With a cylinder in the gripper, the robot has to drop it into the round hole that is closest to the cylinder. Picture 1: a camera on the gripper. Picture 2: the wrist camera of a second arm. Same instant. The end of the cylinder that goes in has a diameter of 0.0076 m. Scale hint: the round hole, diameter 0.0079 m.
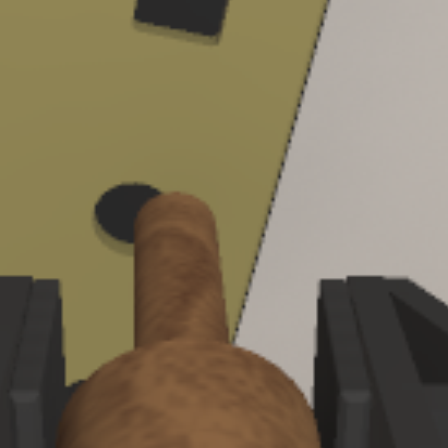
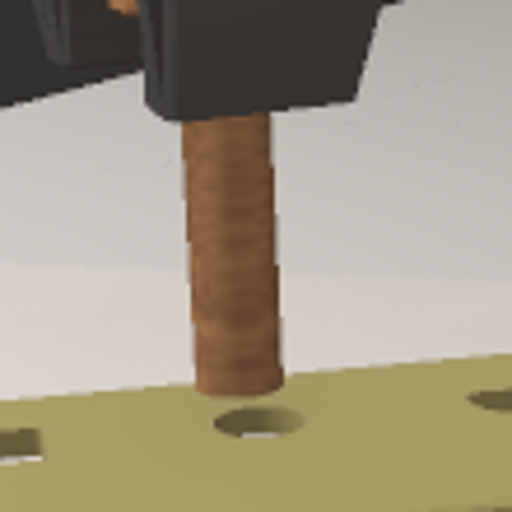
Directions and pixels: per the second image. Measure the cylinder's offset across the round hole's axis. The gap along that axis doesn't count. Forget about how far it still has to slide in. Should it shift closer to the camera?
Yes
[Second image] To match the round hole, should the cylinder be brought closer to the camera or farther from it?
Closer
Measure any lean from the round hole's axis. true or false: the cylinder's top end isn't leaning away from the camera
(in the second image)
false
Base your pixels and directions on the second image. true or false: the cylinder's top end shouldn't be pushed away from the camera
true
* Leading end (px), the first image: (175, 228)
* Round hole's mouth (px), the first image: (134, 220)
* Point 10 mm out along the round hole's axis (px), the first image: (129, 272)
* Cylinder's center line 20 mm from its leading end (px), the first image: (181, 345)
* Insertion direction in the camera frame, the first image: [0.00, -0.47, 0.88]
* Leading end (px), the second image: (239, 385)
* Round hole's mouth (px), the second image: (259, 421)
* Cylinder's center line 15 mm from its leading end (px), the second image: (230, 216)
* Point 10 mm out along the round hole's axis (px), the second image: (256, 309)
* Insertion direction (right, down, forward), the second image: [0.03, 0.96, 0.29]
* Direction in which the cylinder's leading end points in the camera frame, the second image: [0.04, 0.96, 0.26]
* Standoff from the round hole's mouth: 0.002 m
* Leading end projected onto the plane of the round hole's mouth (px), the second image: (240, 408)
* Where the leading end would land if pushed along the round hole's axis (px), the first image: (175, 218)
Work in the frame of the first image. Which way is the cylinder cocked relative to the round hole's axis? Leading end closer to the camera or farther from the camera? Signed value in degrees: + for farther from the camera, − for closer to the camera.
0
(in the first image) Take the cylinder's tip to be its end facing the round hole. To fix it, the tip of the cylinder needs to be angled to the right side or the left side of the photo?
It needs to be angled to the right side.
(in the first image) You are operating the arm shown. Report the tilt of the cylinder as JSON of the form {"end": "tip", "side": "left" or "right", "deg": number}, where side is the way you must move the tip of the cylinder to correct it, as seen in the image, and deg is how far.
{"end": "tip", "side": "right", "deg": 2}
